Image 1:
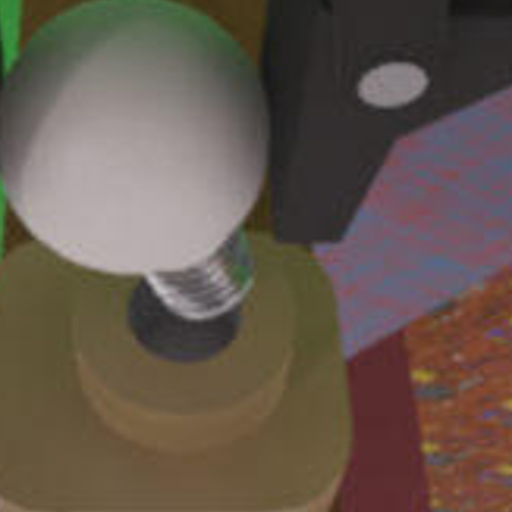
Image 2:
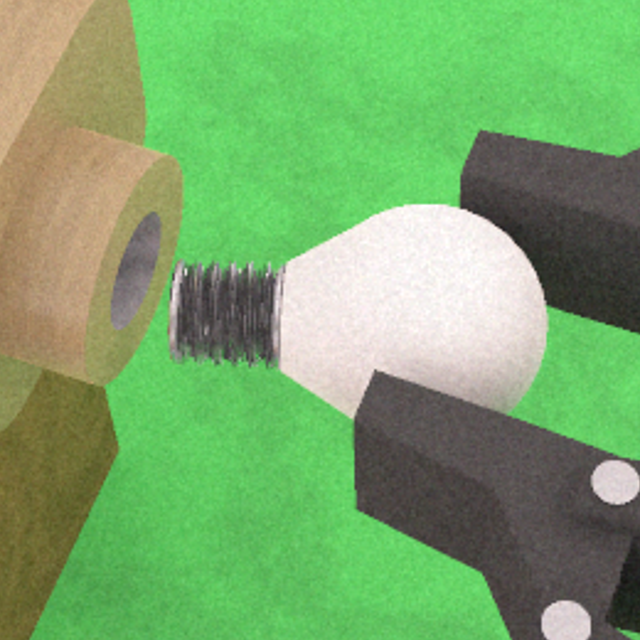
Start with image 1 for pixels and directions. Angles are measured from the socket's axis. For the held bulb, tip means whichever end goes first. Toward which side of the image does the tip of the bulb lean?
Right
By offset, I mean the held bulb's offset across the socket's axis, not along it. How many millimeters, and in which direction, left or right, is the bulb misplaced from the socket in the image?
2.2 mm, right
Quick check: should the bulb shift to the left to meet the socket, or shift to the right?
It should shift to the left.
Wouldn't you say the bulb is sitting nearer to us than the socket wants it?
No
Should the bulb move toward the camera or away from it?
toward
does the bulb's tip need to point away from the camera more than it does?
no
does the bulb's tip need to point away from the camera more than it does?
no
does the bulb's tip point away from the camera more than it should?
yes
